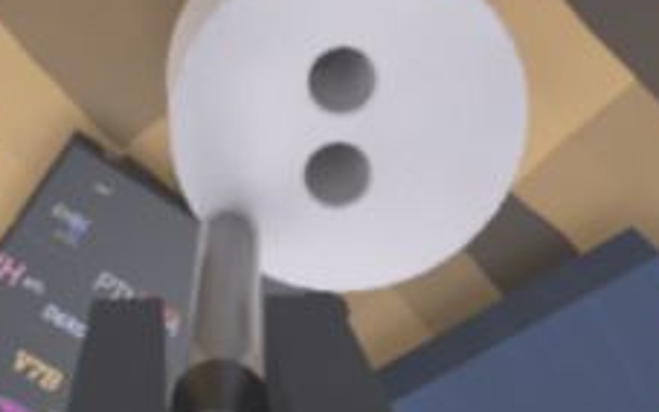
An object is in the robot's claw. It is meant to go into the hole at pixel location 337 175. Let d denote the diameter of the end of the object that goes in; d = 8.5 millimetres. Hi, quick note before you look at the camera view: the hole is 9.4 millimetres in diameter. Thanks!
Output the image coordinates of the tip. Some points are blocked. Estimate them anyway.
(229, 231)

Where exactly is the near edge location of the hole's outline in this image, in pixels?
(328, 144)

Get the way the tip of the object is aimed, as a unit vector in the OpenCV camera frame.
[0.05, -0.29, 0.95]

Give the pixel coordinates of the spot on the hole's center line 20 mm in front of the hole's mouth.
(362, 227)

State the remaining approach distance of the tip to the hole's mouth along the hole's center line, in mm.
0.5 mm

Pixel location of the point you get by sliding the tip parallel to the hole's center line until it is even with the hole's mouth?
(229, 229)

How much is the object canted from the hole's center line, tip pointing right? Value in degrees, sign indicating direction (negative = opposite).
5

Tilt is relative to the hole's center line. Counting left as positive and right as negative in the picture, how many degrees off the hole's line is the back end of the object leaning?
5°

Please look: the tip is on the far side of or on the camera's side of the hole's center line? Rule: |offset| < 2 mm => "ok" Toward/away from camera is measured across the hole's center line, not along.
far side

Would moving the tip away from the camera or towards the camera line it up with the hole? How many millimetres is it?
3.0 mm towards

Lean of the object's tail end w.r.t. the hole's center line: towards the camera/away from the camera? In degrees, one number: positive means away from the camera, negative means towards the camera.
-2
